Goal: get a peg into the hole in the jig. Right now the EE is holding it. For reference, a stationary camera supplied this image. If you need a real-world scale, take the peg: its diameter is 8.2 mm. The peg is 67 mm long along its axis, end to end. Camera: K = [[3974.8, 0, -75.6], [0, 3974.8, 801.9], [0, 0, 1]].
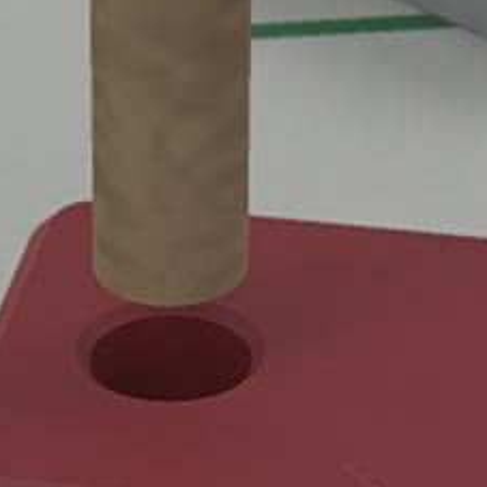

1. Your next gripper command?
It's lined up and straight, so push it straight in.

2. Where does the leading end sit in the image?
(170, 264)

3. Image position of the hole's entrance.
(170, 348)

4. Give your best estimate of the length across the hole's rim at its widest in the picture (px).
164 px

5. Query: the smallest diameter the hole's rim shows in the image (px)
89 px

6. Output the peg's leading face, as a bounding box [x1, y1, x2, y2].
[93, 224, 247, 306]

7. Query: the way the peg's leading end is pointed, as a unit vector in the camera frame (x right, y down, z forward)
[0.04, 0.77, 0.64]

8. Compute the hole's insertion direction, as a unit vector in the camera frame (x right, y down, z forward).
[0.04, 0.77, 0.64]

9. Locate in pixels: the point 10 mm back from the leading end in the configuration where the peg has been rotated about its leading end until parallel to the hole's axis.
(170, 98)

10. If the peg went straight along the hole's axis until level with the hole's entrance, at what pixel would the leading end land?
(170, 348)
